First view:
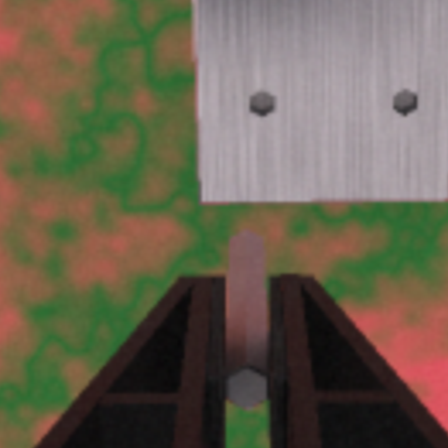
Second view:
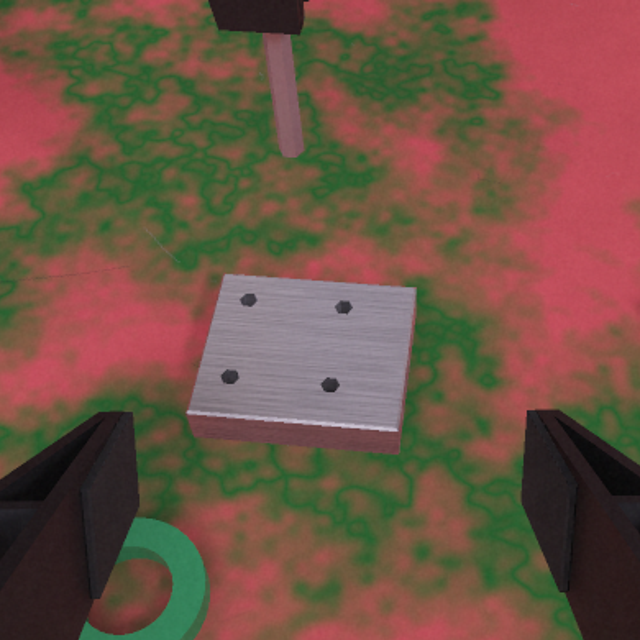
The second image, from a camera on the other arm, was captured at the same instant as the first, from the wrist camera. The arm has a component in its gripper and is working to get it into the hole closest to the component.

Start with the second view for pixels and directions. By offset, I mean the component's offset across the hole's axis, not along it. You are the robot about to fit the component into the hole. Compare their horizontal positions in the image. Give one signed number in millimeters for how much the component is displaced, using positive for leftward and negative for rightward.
+2 mm

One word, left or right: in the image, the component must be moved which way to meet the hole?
right

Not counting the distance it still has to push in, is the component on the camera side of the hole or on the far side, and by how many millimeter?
On the camera side, 2 mm.

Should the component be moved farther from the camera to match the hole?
Yes
